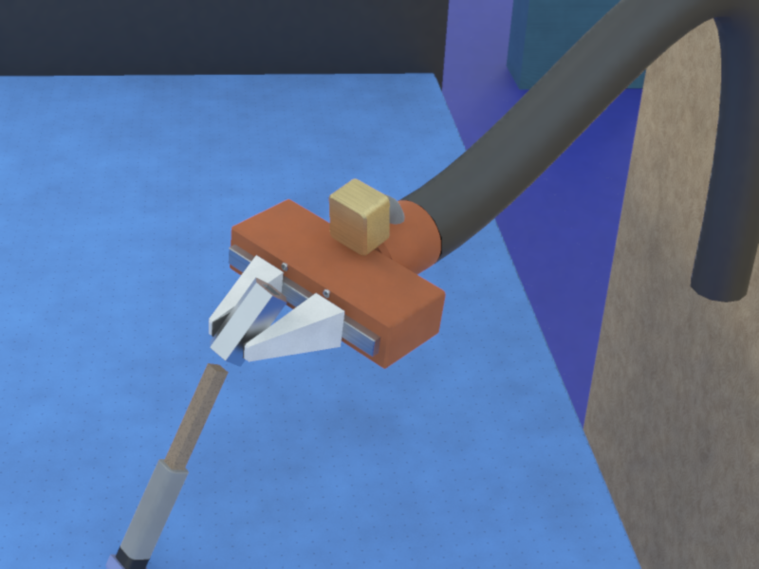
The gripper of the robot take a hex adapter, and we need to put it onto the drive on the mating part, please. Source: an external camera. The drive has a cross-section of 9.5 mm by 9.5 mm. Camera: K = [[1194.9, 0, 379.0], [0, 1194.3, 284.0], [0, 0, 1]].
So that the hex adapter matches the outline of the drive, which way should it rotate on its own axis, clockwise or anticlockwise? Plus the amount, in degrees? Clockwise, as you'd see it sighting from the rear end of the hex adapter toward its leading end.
23° clockwise

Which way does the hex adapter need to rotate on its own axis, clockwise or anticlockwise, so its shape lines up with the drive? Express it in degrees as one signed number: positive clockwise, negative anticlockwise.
23
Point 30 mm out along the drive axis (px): (239, 321)
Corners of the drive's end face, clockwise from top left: (207, 363), (219, 364), (228, 372), (216, 371)
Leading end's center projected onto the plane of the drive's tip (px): (218, 369)
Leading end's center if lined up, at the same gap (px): (224, 352)
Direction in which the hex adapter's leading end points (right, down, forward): [-0.59, 0.80, 0.14]
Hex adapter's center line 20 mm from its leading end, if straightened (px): (239, 322)

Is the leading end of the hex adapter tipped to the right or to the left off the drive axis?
Left
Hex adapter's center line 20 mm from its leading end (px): (245, 326)

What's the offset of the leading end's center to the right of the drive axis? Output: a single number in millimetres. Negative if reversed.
0.4

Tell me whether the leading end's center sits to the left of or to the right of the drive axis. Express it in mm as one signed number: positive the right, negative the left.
0.4
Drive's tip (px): (218, 367)
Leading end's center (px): (225, 354)
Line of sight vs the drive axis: 72°
